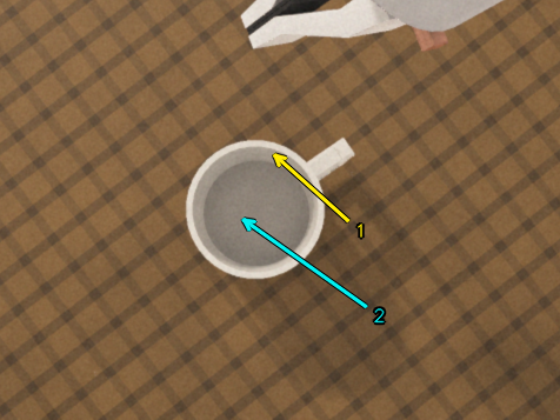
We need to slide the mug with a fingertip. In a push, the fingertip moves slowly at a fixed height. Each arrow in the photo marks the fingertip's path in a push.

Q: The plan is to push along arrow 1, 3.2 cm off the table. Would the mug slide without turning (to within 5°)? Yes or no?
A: No
